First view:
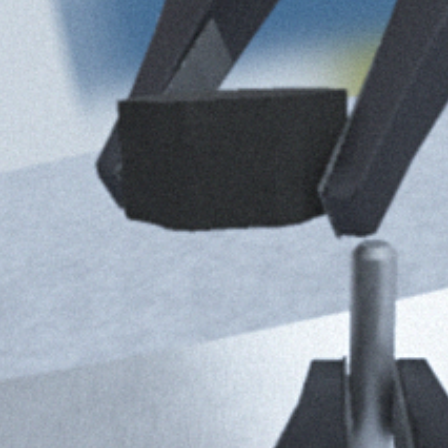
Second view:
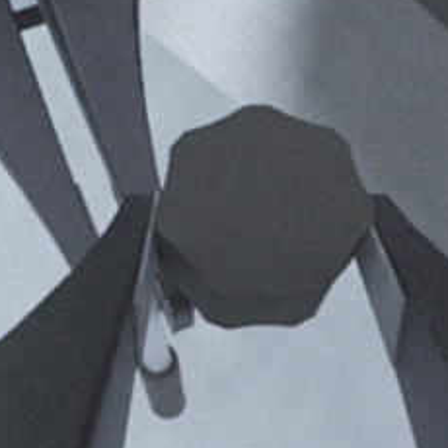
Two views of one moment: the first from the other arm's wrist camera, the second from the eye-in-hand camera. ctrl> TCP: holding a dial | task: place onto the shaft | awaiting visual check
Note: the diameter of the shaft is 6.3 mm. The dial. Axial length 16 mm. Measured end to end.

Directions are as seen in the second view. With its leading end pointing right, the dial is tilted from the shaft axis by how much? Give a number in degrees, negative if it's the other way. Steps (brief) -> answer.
Leading end at (254, 240)
10 mm back along its center line: (260, 214)
If it were straight, that would be at (257, 212)
The difference has a component of 3.3 px right
At about 6.7 px/mm, that's 3.3 / 6.7 = 0.5 mm
Its rear end leans asin(0.5 / 10) = 3° that way, so its leading end points left
=> -3
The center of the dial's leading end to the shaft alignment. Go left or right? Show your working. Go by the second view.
Leading end at (254, 240), shaft at (130, 251)
Gap along the axis ≈ 2.9 mm
Pushed straight on, it lands at (253, 248)
Its miss has a component of 122.9 px right
Scale that way ≈ 6.12 px/mm
Offset = 122.9 / 6.12 = 20.1 mm
=> left
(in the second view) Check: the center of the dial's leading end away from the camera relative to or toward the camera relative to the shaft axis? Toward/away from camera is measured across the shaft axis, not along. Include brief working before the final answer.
The second view: leading end at (254, 240), shaft at (130, 251)
The first view: leading end at (237, 207), shaft at (374, 243)
Let g be the gap along the axis, d the offset away from the second view's camera, and s the offset to the right in the second view
s ≈ 20.1 mm
In the second view it looks -3.1 mm out along the axis: 0.43 g + 0.89 d - 0.17 s = -3.1
In the first view it looks 4.7 mm out along the axis: 0.96 g - 0.28 d + 0.08 s = 4.7
Solving: g = 2.9 mm, d = -1.1 mm
=> toward
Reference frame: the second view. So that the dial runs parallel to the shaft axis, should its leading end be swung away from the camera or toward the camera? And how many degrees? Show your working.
If it were straight, the dial would be seen about 26° from end-on
It's seen about 24° from end-on
Its rear end leans 26 - 24 = 2° toward the camera, so its leading end points away from the camera
=> toward, 2°
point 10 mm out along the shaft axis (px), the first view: (375, 168)
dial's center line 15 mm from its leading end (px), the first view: (232, 100)
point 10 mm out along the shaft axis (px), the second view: (124, 224)
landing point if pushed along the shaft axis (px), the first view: (238, 228)
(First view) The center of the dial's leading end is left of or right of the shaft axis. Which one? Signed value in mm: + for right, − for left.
-18.5
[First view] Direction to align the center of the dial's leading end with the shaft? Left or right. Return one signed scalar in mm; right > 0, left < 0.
+18.5
